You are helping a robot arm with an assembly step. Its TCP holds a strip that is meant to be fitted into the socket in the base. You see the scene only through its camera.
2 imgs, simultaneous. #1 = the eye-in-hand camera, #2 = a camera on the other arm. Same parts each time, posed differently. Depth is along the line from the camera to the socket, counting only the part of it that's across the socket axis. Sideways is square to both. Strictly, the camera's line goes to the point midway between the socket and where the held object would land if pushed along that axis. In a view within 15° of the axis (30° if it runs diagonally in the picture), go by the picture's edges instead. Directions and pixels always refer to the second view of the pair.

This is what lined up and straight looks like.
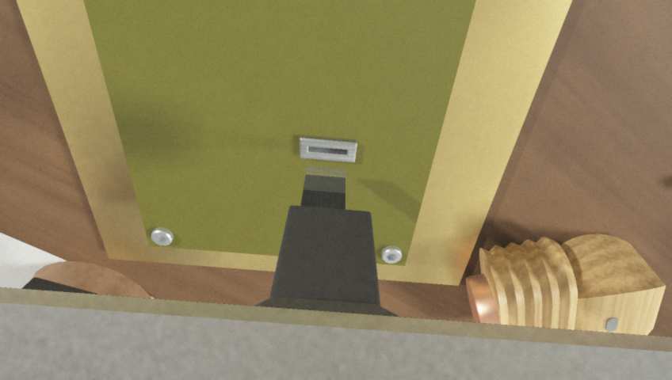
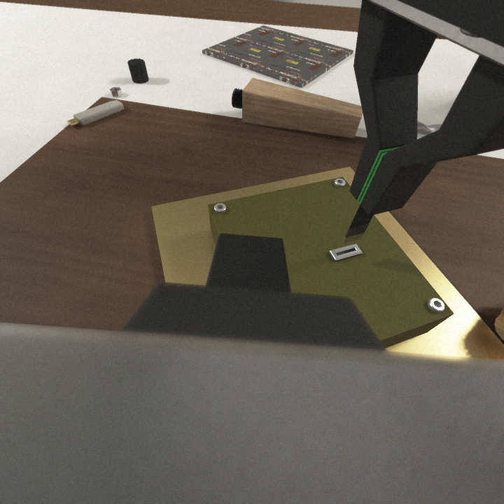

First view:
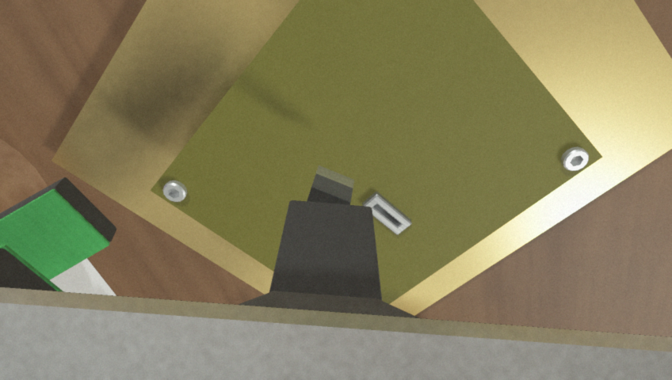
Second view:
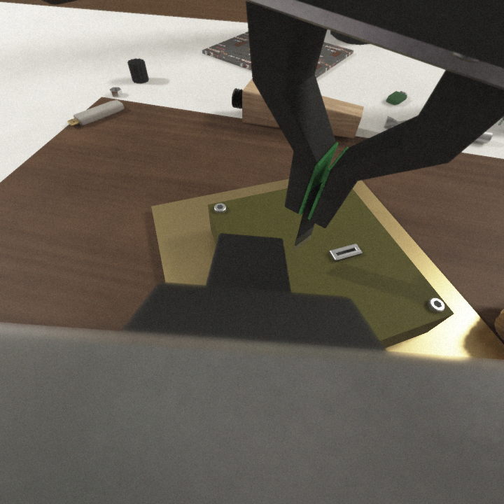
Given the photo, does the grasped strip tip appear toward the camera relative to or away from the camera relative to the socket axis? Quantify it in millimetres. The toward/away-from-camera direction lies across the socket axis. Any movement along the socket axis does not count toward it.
toward, 14 mm

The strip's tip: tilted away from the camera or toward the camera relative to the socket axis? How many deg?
away, 5°

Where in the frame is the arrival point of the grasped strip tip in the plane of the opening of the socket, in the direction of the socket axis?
(298, 256)

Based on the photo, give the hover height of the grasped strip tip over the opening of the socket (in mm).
9 mm
